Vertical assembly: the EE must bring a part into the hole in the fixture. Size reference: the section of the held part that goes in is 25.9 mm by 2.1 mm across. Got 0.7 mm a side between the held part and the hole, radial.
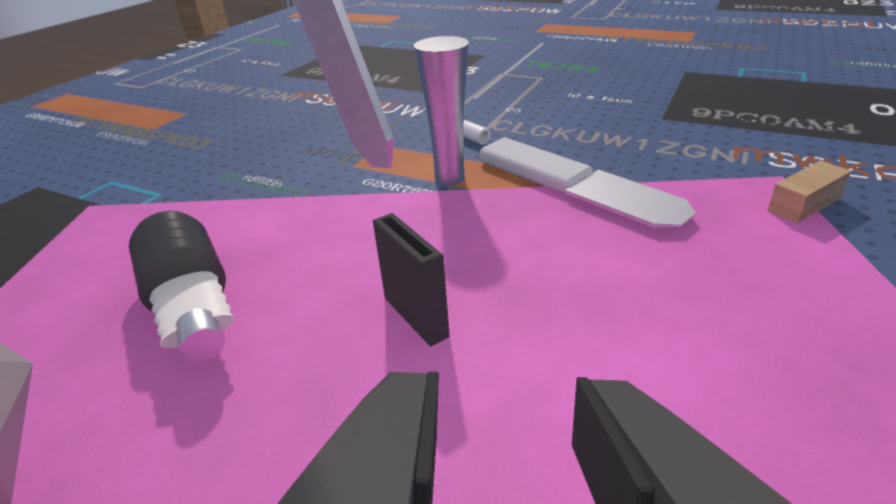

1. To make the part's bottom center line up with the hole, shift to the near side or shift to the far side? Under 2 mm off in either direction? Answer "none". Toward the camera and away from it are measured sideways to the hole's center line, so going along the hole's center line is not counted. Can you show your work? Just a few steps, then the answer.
Bottom at (381, 167), hole at (405, 235)
Gap along the axis ≈ 25.6 mm
Pushed straight in, it lands at (392, 241)
Its miss has a component of 4.3 px to the near side
Scale that way ≈ 1.73 px/mm
Offset = 4.3 / 1.73 = 2.5 mm
=> far side
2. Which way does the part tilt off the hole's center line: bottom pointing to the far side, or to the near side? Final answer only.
near side
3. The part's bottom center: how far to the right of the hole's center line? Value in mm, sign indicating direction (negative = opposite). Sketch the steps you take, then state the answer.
Bottom at (381, 167), hole at (405, 235)
Gap along the axis ≈ 25.6 mm
Pushed straight in, it lands at (392, 241)
Its miss has a component of 14.5 px left
Scale that way ≈ 3.21 px/mm
Offset = 14.5 / 3.21 = 4.5 mm
=> -4.5
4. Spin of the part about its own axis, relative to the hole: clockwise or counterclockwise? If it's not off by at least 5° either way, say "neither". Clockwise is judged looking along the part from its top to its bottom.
neither
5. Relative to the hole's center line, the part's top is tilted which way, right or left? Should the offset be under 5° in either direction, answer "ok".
left
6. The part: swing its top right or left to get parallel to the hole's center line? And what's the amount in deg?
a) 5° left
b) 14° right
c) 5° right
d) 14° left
b
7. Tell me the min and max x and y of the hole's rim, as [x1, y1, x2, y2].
[380, 216, 433, 257]
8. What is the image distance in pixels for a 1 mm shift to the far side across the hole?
1.7
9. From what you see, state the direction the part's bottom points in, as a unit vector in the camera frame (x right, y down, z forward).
[0.33, 0.88, 0.35]
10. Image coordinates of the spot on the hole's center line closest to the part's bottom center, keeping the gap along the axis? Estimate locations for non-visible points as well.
(396, 161)
